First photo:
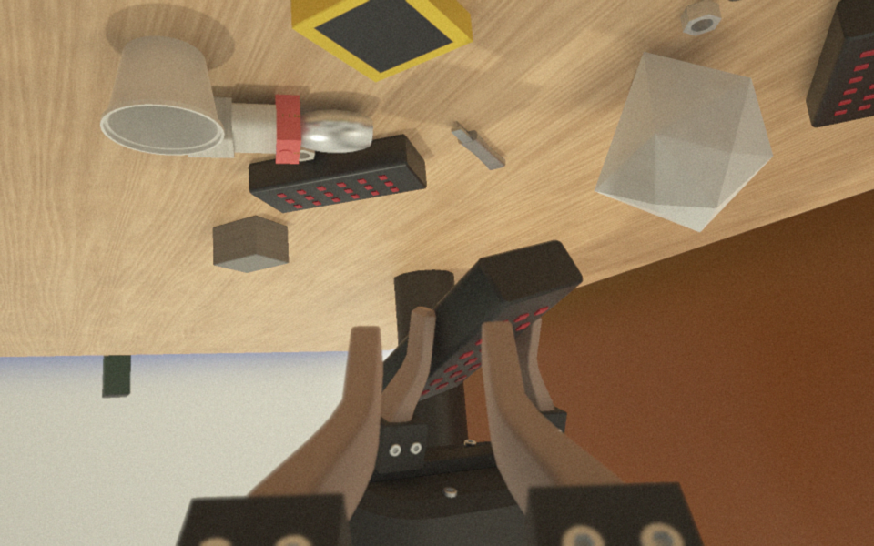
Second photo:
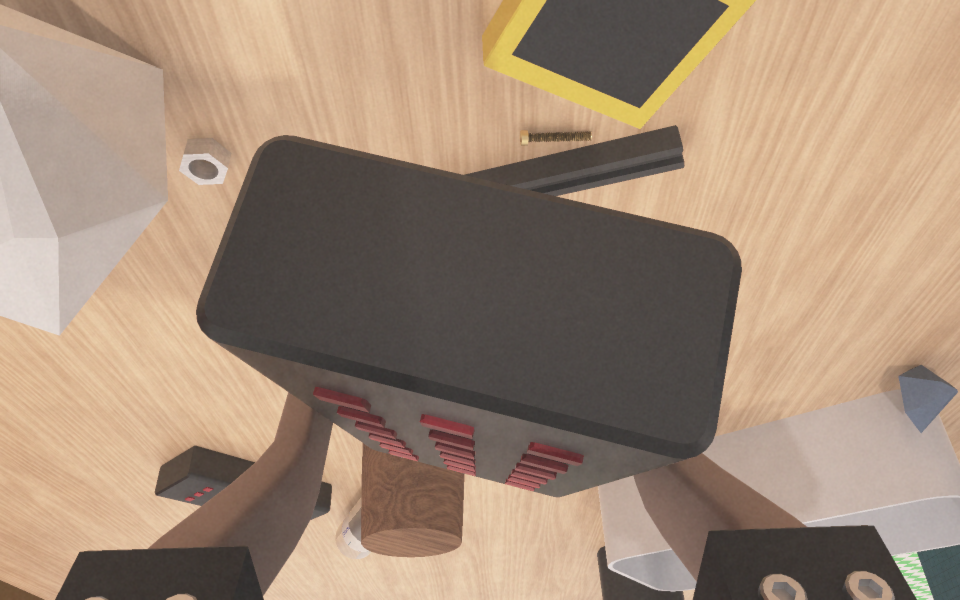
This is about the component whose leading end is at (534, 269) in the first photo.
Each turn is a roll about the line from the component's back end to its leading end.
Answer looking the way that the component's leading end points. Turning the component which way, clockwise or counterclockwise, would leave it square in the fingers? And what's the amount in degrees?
16° counterclockwise
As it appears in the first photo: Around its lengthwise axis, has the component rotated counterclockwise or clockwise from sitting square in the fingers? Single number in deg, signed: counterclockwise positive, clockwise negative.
16
